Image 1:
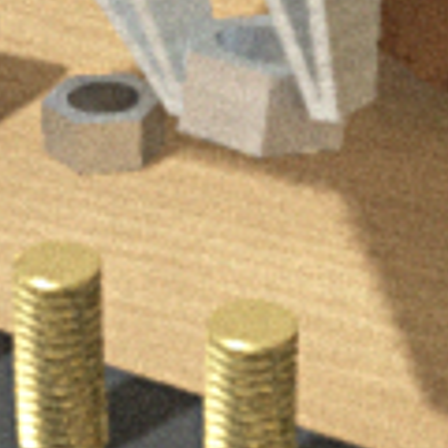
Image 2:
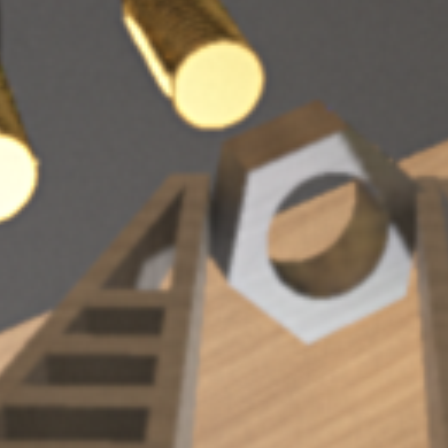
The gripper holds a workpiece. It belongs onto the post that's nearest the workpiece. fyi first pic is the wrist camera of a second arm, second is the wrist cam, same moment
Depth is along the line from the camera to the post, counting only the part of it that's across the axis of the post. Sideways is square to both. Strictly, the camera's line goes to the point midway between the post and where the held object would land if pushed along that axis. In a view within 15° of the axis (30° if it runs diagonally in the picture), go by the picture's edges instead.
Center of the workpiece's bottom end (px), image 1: [258, 124]
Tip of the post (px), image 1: [252, 321]
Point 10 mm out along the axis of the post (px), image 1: [252, 237]
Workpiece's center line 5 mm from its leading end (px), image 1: [265, 77]
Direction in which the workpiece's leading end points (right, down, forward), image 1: [-0.15, 0.93, 0.32]
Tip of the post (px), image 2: [218, 85]
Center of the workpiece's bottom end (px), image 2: [297, 200]
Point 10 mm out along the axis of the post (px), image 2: [246, 131]
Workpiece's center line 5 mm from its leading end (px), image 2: [315, 220]
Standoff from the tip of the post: 23 mm
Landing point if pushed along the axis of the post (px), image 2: [225, 84]
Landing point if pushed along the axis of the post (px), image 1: [257, 323]

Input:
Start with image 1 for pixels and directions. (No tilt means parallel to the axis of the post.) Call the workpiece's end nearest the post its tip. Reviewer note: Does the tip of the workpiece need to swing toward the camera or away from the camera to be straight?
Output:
The tip needs to swing 6° away from the camera.

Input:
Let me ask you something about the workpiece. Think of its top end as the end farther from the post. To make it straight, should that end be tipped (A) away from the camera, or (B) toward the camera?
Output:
B

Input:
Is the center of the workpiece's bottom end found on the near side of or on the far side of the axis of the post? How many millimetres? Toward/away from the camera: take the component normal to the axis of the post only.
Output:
Near side, 1 mm

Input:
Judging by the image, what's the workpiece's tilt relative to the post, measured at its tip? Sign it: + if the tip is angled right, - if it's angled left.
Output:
-7°

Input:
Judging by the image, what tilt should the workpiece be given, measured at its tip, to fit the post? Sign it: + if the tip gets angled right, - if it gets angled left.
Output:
7°
